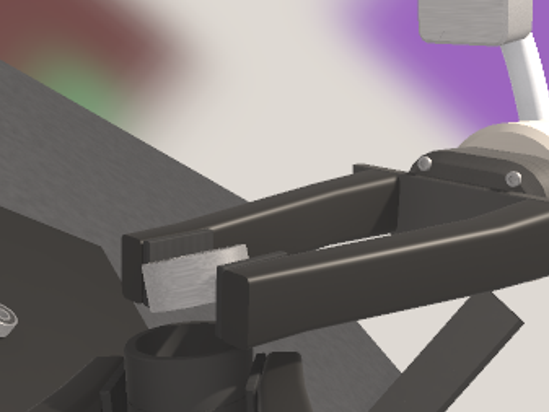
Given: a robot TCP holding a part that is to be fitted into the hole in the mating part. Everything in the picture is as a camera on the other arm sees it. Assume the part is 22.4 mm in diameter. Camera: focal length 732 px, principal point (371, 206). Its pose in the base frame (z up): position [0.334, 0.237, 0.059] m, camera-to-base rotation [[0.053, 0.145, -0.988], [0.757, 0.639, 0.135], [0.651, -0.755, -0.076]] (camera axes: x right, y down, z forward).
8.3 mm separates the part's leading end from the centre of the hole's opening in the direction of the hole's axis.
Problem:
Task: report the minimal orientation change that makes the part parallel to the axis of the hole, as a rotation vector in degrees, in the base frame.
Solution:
[-10, 6, 6]

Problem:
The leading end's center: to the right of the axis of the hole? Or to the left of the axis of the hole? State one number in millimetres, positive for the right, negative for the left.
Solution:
3.5

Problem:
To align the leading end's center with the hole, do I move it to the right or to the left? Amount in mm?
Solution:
Left, 3.5 mm

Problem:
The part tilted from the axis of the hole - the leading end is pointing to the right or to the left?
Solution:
Right

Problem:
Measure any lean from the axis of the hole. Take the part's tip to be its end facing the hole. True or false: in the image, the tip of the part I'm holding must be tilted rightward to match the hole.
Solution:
False

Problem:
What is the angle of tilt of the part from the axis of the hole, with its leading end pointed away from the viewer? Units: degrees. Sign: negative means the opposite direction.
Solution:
-10

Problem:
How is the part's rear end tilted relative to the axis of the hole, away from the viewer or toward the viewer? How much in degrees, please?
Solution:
Away, 10°

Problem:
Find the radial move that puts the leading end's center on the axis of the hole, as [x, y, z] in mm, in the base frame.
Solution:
[1.0, -2.5, -2.2]

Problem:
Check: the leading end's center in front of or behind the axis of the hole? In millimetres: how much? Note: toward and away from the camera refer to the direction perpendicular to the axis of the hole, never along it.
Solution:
Behind, 0.3 mm
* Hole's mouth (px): (189, 338)
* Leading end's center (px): (203, 299)
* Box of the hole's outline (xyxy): [134, 322, 242, 357]
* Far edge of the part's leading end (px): (203, 295)
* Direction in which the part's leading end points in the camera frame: [0.20, 0.98, 0.00]
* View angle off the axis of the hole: 72°
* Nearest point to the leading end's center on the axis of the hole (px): (186, 301)
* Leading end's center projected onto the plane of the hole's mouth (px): (205, 336)
